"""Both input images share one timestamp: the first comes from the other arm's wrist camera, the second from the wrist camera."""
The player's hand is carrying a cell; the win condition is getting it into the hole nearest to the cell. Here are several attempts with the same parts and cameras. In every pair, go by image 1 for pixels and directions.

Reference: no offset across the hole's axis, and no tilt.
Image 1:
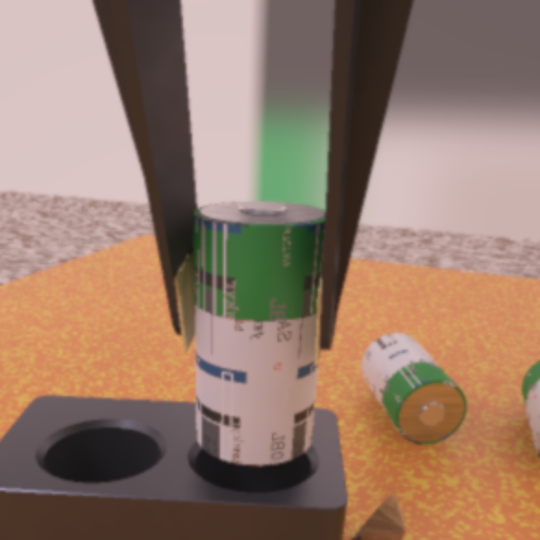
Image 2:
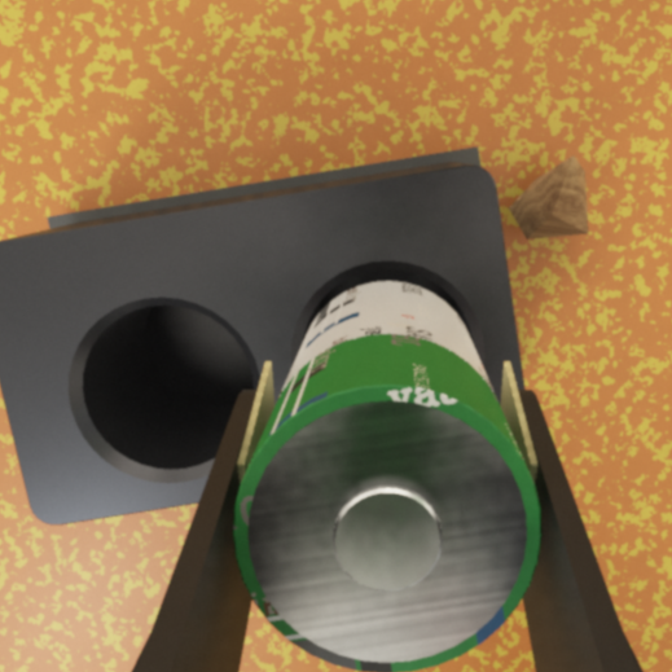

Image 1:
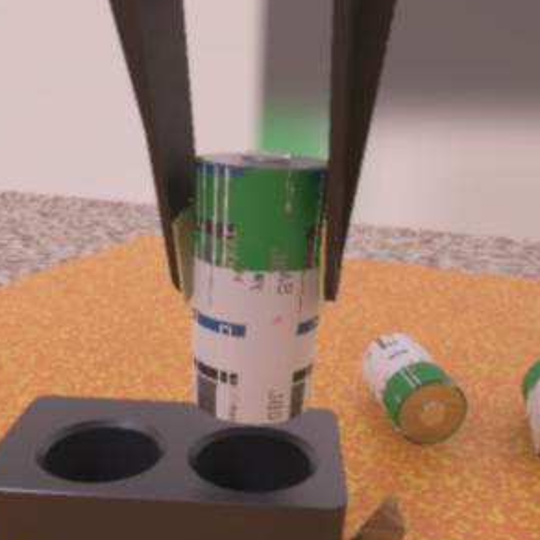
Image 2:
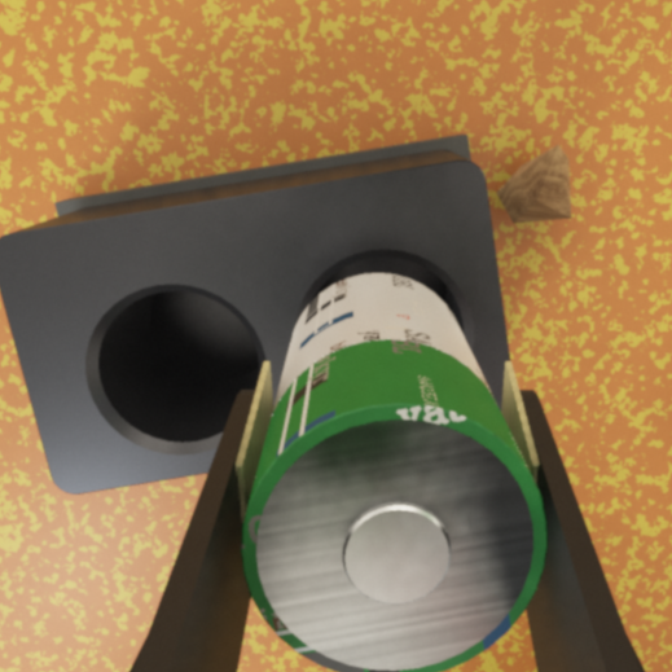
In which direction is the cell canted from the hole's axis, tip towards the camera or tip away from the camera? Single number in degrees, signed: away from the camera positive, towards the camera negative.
0

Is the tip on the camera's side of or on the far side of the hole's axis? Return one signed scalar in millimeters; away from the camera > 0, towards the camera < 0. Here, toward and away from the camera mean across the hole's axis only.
2

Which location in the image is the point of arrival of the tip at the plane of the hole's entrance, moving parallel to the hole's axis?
(248, 452)
